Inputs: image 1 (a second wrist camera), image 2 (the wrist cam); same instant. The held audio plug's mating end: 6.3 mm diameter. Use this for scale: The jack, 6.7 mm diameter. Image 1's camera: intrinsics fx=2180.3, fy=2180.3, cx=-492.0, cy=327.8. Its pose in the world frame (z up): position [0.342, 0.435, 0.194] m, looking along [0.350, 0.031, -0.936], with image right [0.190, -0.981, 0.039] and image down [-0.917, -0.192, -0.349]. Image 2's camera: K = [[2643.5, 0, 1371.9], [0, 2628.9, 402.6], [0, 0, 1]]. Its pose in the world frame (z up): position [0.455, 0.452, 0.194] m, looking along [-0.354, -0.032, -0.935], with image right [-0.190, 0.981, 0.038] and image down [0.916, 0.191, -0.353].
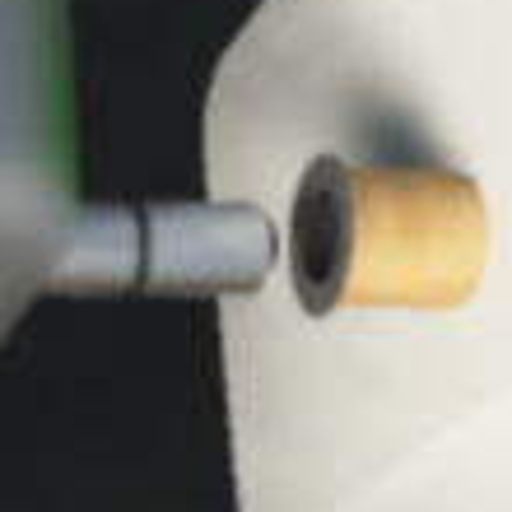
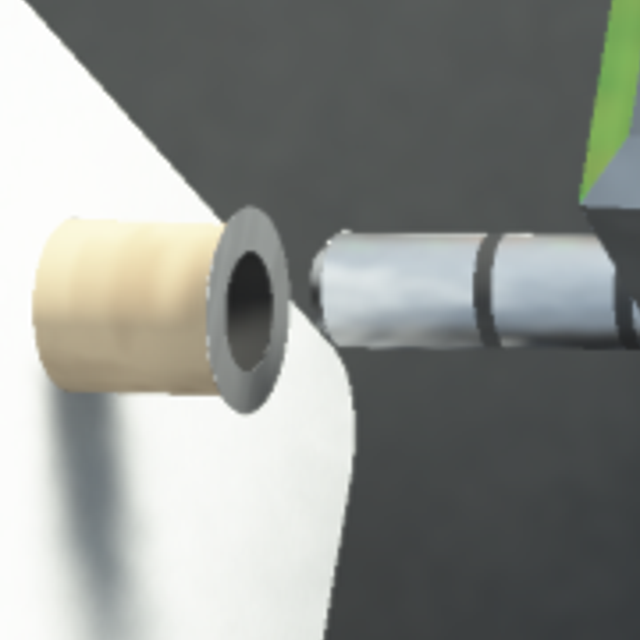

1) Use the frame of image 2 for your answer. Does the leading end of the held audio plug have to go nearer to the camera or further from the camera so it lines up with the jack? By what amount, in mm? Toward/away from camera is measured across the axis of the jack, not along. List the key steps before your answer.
Image 2: tip at (324, 289), jack at (248, 311)
Image 1: tip at (266, 249), jack at (320, 235)
Let g be the gap along the axis, d the offset away from image 2's camera, and s the offset downward in image 2
s ≈ -1.4 mm
In image 2 it looks 3.8 mm out along the axis: 0.93 g + 0.37 d = 3.8
In image 1 it looks 1.1 mm across the axis (down is positive): 0.72 d - 0.7 s = 1.1
Solving: g = 4.0 mm, d = 0.2 mm
=> 0.2 mm nearer
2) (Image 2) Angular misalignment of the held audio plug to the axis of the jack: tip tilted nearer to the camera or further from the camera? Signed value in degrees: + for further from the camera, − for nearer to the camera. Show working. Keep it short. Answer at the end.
Tip at (324, 289)
10 mm back along its center line: (508, 291)
If it were straight, that would be at (508, 296)
The difference has a component of 0.5 px further from the camera
At about 5.46 px/mm, that's 0.5 / 5.46 = 0.1 mm
Its back end leans asin(0.1 / 10) = 1° that way, so its tip points nearer to the camera
=> -1
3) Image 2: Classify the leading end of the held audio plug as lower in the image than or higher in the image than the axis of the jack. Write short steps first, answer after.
Tip at (324, 289), jack at (248, 311)
Gap along the axis ≈ 4.0 mm
Pushed straight in, it lands at (251, 286)
Its miss has a component of 24.5 px toward the top of the picture
Scale that way ≈ 18.12 px/mm
Offset = 24.5 / 18.12 = 1.4 mm
=> higher
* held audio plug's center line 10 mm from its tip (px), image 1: (122, 248)
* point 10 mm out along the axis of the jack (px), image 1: (176, 230)
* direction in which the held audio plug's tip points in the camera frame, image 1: [1.00, 0.01, 0.04]
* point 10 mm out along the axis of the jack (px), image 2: (432, 318)
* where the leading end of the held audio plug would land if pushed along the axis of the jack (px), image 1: (324, 252)
